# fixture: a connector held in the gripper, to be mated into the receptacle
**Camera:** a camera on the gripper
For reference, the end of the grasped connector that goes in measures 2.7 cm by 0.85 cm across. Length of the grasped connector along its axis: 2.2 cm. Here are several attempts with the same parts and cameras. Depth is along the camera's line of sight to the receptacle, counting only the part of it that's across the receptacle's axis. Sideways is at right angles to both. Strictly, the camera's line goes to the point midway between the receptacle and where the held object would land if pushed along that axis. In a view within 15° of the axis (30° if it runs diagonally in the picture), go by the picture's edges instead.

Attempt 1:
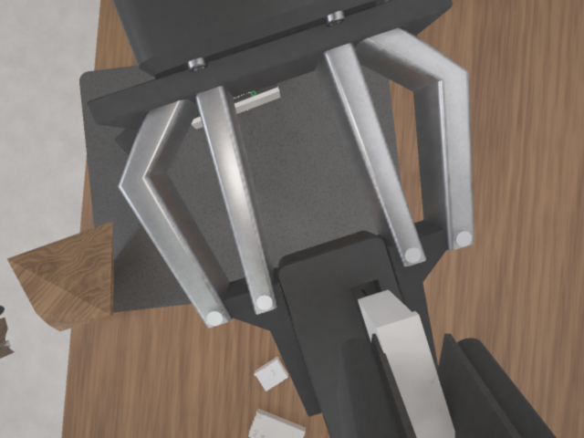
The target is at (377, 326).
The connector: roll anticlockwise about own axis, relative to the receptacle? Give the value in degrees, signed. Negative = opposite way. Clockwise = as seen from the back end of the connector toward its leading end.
0

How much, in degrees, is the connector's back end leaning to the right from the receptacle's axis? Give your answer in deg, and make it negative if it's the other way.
0

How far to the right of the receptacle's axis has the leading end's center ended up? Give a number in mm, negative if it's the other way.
0.0

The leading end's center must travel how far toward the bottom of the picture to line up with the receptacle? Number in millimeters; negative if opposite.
0.0
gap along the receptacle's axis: 10.8 mm

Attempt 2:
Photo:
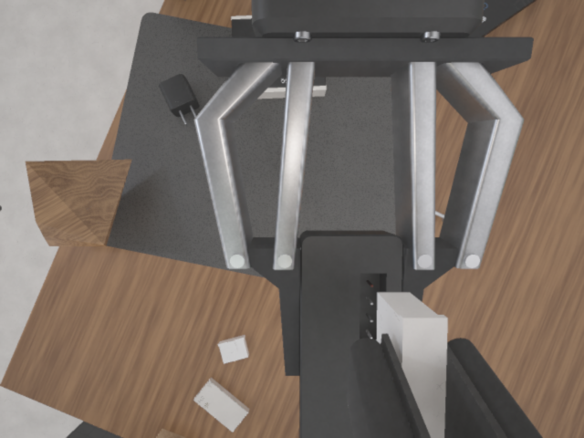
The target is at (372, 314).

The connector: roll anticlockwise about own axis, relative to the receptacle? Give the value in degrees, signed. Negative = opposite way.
0

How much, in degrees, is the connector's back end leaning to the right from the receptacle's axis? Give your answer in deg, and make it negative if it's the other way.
0

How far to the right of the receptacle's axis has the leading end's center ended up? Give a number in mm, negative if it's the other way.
0.0

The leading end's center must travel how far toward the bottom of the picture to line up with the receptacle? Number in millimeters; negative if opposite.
0.0
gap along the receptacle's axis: 21.5 mm

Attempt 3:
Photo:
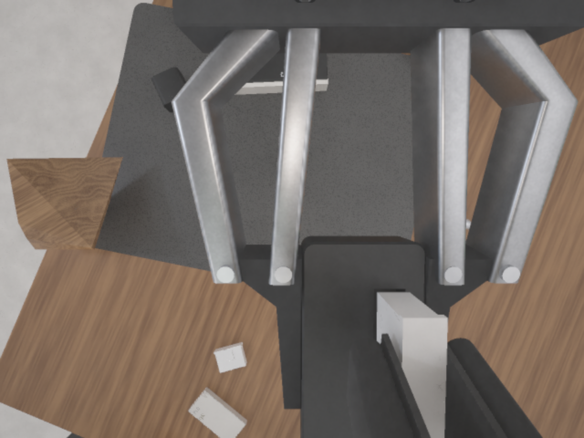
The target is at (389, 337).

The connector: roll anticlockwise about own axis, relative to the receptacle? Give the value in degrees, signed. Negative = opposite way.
0

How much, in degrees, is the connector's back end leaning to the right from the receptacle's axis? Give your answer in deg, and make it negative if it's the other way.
0

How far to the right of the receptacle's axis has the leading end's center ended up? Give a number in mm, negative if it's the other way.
0.0

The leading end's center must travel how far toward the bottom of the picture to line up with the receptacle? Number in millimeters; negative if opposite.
0.1
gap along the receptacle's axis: 2.9 mm

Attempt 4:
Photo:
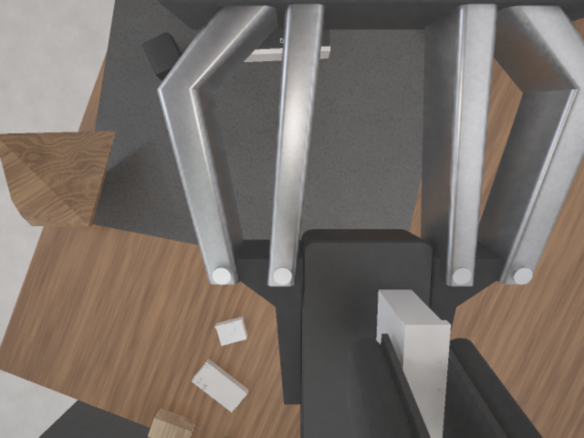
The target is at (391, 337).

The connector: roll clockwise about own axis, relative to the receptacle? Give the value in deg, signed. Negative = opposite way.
0

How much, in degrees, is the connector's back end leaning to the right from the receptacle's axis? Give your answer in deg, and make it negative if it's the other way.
0

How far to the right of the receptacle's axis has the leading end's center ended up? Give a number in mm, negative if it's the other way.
0.0

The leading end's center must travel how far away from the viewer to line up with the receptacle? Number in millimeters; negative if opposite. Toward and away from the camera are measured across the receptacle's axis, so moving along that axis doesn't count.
0.0
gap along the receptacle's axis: 0.2 mm

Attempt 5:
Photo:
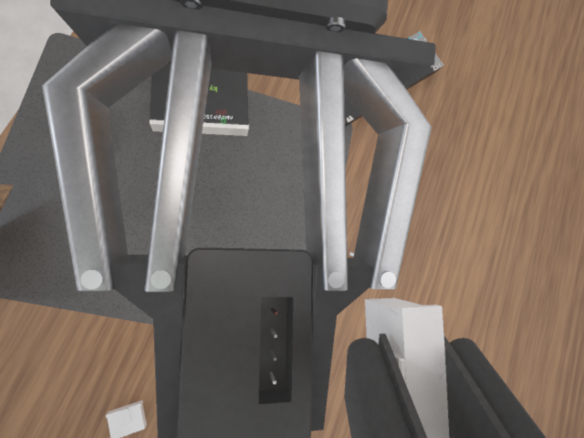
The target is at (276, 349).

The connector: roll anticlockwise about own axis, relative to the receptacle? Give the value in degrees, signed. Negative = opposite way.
2

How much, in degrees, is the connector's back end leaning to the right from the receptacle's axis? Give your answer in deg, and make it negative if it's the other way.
-3

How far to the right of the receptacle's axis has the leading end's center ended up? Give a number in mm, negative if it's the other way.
27.8
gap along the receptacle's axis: 4.9 mm

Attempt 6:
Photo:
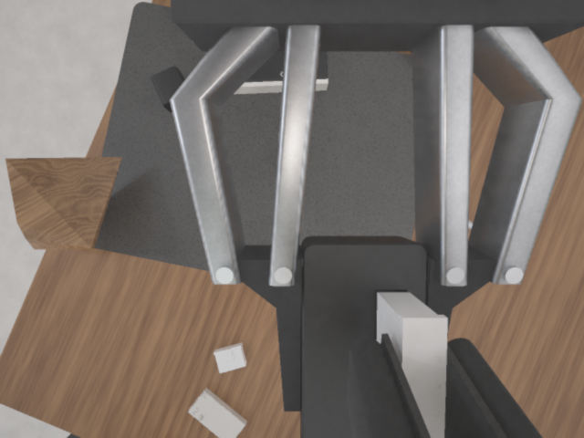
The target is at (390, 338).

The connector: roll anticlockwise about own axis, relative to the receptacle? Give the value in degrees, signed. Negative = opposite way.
0

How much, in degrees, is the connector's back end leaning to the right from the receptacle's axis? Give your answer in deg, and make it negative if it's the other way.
0

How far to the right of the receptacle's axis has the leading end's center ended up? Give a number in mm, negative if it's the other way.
0.0

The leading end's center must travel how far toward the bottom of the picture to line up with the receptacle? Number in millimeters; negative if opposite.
0.0
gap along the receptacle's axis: 1.7 mm
